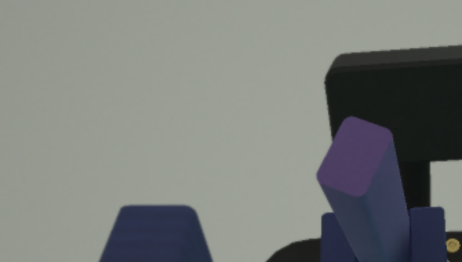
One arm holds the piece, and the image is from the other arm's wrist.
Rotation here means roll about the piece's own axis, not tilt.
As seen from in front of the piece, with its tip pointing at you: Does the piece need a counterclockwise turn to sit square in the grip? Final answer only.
yes
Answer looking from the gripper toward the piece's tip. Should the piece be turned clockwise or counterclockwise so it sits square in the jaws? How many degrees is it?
clockwise, 25 degrees
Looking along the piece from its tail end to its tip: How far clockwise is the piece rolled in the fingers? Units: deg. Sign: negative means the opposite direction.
-25
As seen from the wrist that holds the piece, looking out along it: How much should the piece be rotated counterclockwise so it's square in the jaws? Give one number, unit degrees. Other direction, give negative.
-25
